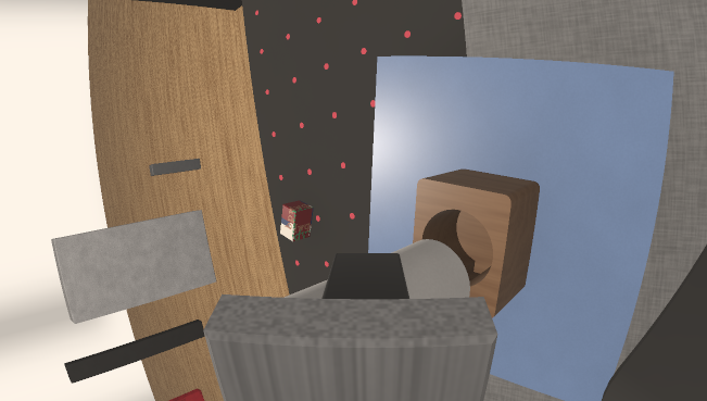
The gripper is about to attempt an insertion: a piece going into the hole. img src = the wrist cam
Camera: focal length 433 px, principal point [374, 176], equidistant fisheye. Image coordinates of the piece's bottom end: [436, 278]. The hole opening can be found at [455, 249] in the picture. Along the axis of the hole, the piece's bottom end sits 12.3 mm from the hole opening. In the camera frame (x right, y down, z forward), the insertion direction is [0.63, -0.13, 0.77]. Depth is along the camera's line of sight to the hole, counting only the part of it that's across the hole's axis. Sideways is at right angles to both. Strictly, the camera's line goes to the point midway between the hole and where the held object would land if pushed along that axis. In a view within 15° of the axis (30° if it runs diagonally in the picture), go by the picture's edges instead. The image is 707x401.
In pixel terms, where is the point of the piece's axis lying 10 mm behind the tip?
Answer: [418, 288]
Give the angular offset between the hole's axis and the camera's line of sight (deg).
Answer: 33°
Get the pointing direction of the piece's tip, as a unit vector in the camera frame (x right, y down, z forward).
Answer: [0.70, -0.17, 0.69]
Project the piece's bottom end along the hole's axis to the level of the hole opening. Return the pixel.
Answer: [454, 267]
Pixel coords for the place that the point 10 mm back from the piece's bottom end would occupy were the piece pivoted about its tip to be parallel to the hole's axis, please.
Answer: [420, 288]
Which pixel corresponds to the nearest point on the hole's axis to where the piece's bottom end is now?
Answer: [438, 259]
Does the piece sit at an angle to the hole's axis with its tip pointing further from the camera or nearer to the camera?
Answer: nearer
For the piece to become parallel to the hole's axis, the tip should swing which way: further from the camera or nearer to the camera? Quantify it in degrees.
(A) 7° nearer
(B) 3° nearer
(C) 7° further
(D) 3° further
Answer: C
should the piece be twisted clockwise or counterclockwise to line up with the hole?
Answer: counterclockwise
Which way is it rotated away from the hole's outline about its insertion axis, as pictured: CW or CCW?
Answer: CW
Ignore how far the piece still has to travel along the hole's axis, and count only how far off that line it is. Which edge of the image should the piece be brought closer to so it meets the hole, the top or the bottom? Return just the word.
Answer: top
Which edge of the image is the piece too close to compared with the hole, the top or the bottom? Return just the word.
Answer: bottom
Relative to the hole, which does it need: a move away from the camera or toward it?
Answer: toward
